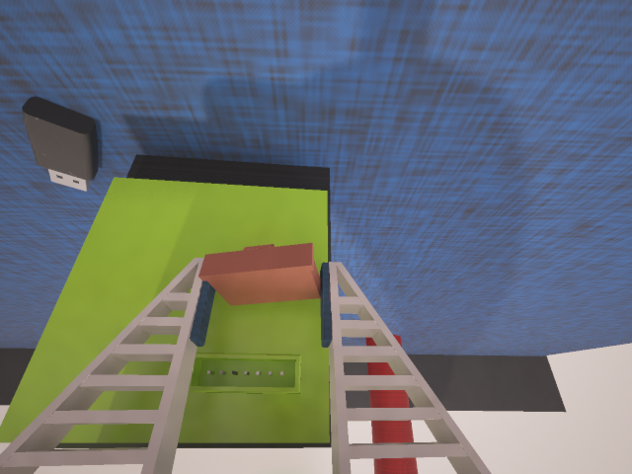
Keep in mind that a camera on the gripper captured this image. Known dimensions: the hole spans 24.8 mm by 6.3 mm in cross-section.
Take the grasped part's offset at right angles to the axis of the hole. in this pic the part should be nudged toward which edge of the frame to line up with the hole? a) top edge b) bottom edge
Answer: b
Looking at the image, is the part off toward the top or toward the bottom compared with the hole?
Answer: It's off toward the top of the image.
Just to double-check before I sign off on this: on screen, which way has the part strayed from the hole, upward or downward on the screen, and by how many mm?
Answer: Upward, 18.6 mm
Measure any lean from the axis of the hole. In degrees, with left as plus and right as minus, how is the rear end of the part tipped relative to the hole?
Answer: +15.4°
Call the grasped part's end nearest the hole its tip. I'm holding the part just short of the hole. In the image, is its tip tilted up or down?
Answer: Down
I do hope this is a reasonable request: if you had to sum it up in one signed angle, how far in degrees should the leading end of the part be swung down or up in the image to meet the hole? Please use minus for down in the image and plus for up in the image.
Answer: +11.0°
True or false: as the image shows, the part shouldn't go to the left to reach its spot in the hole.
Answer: False
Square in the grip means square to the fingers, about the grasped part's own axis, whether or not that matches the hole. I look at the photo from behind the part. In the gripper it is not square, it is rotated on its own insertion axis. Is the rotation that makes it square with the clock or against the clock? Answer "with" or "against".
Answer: against
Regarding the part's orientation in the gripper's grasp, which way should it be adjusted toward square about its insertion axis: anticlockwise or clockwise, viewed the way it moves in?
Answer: Anticlockwise
